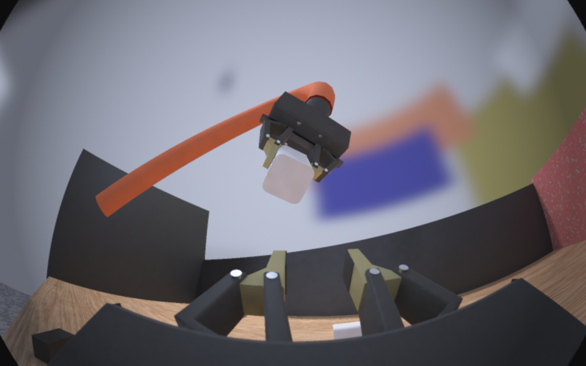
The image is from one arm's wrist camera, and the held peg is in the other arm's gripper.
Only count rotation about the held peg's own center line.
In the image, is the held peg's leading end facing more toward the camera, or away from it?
Toward
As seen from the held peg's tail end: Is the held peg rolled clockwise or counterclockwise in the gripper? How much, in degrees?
Clockwise, 4°
